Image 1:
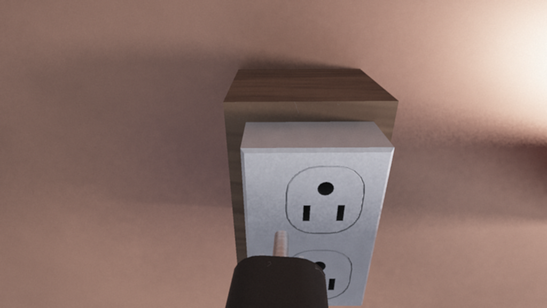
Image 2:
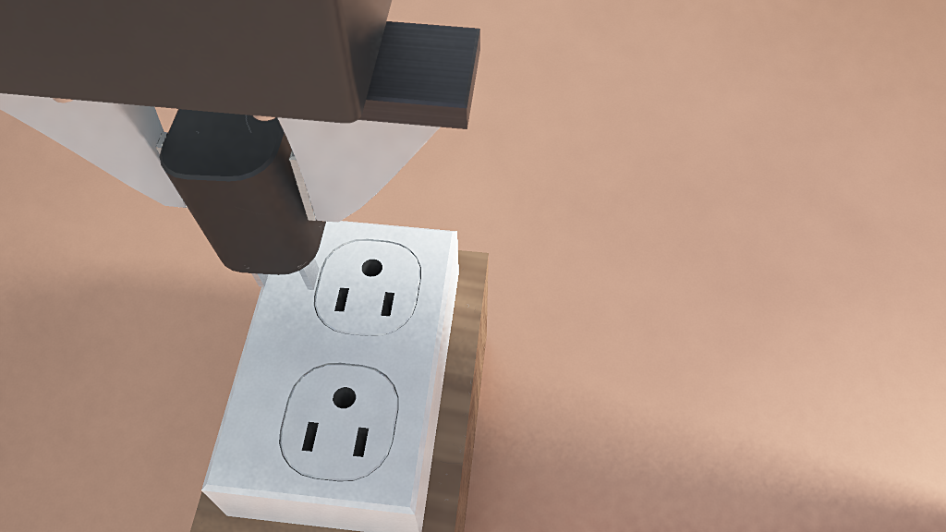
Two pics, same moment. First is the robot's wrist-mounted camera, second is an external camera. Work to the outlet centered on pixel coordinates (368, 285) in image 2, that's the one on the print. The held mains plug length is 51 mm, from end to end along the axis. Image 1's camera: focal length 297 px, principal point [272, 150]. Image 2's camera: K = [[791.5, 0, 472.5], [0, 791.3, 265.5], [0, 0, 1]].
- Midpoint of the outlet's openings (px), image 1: [324, 202]
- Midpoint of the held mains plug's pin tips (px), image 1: [281, 249]
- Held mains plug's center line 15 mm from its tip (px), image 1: [279, 289]
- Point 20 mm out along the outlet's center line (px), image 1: [334, 242]
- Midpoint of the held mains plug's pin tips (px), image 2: [294, 261]
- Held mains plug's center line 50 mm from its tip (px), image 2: [228, 125]
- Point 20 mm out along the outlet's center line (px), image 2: [359, 245]
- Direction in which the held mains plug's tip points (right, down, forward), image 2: [0.08, 0.54, 0.84]
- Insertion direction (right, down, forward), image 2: [0.00, 0.53, 0.85]
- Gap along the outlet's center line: 17.7 mm
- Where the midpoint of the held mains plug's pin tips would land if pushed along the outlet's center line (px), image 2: [307, 296]
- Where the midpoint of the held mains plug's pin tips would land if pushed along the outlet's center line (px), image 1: [280, 213]

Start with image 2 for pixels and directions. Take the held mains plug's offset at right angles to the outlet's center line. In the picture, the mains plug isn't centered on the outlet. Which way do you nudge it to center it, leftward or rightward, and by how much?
Rightward, 16.7 mm

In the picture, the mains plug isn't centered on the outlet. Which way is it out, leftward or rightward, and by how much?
Leftward, 16.7 mm

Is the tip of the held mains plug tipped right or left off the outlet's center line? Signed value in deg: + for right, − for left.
4

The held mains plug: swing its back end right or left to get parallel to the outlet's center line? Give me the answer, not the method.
Right

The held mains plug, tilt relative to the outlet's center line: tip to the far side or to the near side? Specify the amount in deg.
Near side, 2°

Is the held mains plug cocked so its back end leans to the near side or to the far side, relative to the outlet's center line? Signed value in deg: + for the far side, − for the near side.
2

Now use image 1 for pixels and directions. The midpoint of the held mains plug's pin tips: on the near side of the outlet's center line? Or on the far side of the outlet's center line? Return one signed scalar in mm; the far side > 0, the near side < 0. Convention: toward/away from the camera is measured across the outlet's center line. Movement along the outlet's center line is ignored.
2.6

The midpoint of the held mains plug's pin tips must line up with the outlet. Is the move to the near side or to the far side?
Near side
